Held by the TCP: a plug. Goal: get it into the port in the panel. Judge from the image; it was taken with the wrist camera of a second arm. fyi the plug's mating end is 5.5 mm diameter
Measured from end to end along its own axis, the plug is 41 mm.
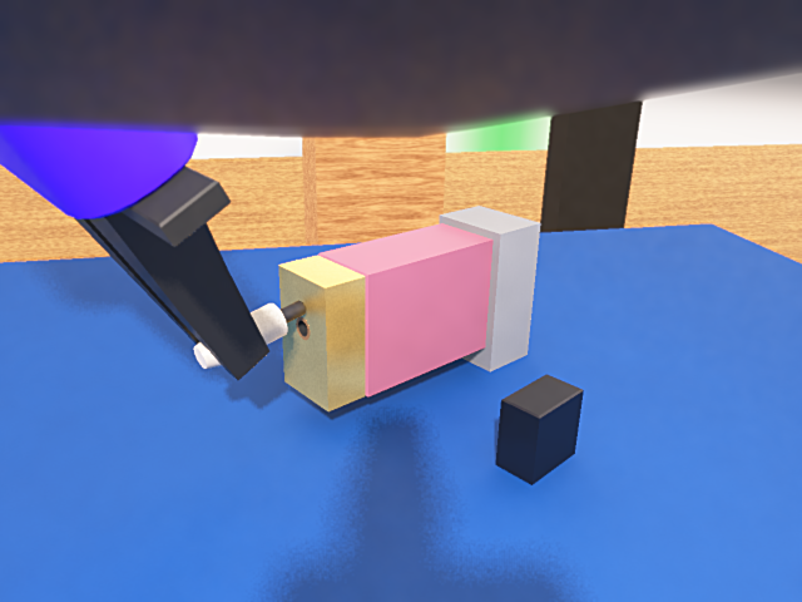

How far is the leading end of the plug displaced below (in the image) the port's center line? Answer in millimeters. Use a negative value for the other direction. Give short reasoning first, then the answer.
Tip at [303, 306], port at [303, 328]
Gap along the axis ≈ 0.5 mm
Pushed straight in, it lands at [304, 306]
Its miss has a component of 20.9 px up in the image
Scale that way ≈ 2.75 px/mm
Offset = 20.9 / 2.75 = 7.6 mm
Answer: -7.6
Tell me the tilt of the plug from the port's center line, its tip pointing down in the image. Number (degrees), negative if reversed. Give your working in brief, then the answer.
Tip at [303, 306]
30 mm back along its center line: [229, 343]
If it were straight, that would be at [227, 328]
The difference has a component of 14.2 px down in the image
At about 2.99 px/mm, that's 14.2 / 2.99 = 4.7 mm
Its rear end leans asin(4.7 / 30) = 9° that way, so its tip points up in the image
Answer: -9
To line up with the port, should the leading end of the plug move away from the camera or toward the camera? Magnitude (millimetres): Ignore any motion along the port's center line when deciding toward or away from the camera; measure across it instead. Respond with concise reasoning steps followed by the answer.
Tip at [303, 306], port at [303, 328]
Gap along the axis ≈ 0.5 mm
Pushed straight in, it lands at [304, 306]
Its miss has a component of 7.8 px toward the camera
Scale that way ≈ 1.39 px/mm
Offset = 7.8 / 1.39 = 5.6 mm
Answer: 5.6 mm away
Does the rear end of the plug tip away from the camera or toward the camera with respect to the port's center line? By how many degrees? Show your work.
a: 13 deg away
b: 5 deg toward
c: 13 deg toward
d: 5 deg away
If it were straight, the plug would be seen about 60° from end-on
It's seen about 65° from end-on
Its rear end leans 65 - 60 = 5° away from the camera, so its tip points toward the camera
Answer: d
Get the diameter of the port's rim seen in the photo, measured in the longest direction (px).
17
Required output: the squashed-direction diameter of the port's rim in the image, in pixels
8
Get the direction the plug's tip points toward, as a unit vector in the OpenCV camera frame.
[0.74, -0.41, 0.54]
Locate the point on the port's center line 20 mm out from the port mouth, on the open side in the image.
[254, 343]
